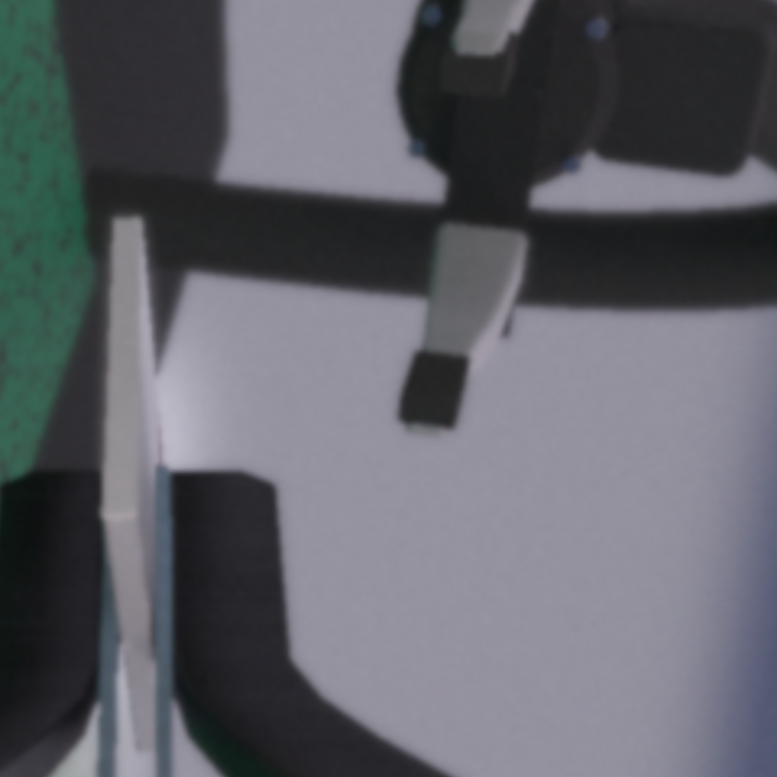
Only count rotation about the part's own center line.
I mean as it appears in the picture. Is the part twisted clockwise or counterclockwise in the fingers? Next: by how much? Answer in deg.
counterclockwise, 4 degrees
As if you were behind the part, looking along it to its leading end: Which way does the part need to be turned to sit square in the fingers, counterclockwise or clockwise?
clockwise
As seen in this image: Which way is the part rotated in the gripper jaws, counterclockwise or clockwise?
counterclockwise
